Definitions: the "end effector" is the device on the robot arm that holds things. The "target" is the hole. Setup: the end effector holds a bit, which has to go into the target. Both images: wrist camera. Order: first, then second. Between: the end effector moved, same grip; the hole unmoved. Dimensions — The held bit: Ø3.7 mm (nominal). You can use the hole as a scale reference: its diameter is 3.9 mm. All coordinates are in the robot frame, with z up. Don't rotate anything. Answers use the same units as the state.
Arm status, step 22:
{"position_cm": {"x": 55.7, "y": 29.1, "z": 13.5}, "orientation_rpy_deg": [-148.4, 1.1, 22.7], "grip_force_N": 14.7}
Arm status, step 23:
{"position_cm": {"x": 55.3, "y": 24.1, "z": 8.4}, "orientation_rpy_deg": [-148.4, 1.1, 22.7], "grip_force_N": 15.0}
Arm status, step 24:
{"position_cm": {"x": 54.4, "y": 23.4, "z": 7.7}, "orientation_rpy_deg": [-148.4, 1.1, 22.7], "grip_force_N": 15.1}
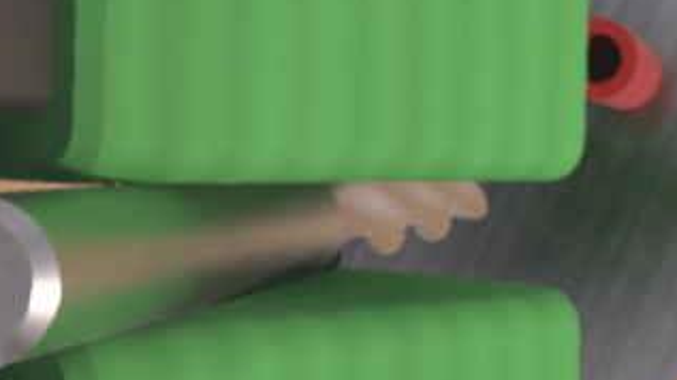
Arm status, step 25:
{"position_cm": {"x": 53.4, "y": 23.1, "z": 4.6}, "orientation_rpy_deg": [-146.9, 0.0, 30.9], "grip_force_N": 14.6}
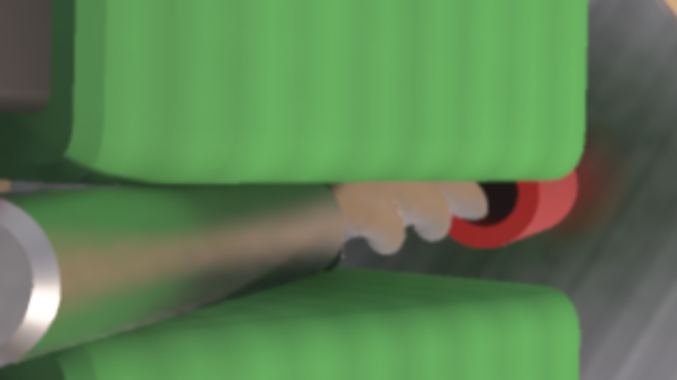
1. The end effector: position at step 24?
{"x": 54.4, "y": 23.4, "z": 7.7}
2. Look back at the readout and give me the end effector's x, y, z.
{"x": 53.4, "y": 23.1, "z": 4.6}
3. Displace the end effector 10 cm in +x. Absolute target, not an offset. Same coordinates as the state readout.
{"x": 63.4, "y": 23.1, "z": 4.6}
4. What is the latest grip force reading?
14.6 N
